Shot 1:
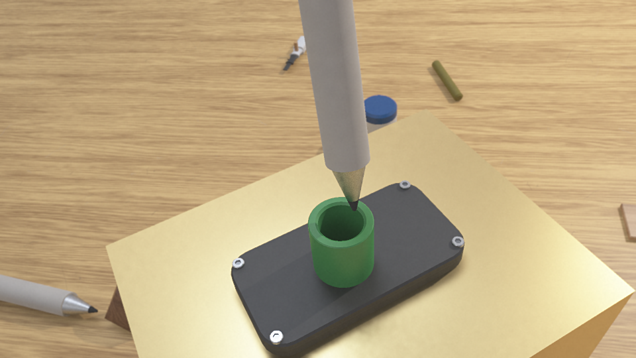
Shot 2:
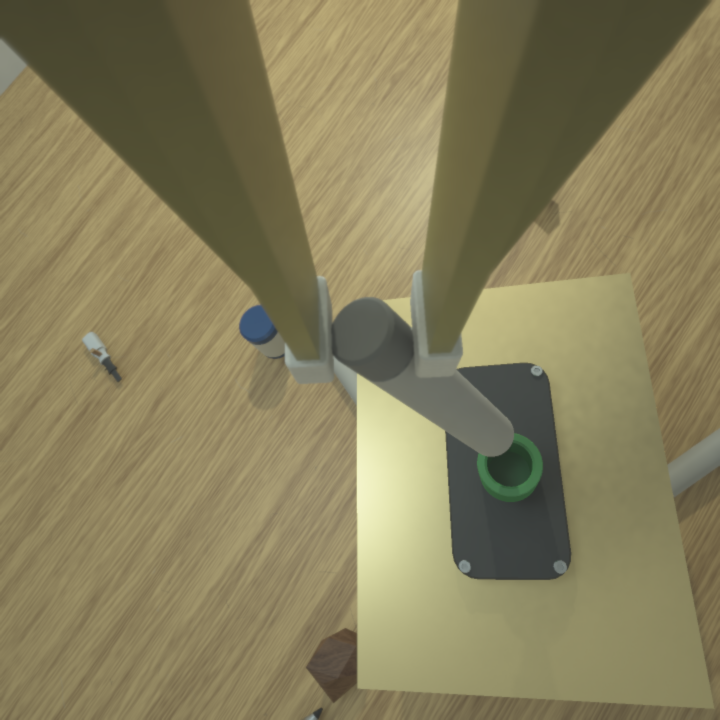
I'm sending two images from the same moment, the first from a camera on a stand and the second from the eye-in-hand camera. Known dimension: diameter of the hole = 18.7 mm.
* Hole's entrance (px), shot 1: [340, 221]
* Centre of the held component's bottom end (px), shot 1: [354, 209]
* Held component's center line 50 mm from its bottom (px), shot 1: [338, 94]
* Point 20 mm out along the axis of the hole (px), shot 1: [338, 187]
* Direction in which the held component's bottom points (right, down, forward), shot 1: [0.15, 0.85, 0.51]
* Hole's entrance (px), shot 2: [509, 463]
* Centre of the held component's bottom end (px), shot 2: [507, 446]
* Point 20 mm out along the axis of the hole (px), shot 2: [510, 456]
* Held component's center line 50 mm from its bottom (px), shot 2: [468, 416]
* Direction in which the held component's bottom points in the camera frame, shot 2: [0.49, 0.34, 0.80]
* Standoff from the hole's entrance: 2 mm
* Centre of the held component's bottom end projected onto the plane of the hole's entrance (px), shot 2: [507, 447]
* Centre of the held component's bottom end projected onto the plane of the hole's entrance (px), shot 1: [354, 213]

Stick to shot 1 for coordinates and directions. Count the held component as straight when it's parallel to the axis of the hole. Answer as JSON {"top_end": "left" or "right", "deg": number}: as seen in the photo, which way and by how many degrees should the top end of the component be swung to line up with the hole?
{"top_end": "right", "deg": 4.3}

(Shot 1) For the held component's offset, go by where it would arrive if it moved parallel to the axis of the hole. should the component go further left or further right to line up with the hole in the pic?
further left

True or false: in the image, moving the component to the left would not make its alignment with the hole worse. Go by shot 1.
True

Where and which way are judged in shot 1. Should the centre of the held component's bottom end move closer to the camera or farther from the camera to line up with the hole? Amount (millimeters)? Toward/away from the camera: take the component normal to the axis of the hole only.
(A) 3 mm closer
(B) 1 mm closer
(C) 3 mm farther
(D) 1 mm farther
A

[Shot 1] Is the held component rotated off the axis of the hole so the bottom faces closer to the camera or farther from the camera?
Closer

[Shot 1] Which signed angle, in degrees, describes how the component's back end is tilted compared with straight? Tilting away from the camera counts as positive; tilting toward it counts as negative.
+15.1°
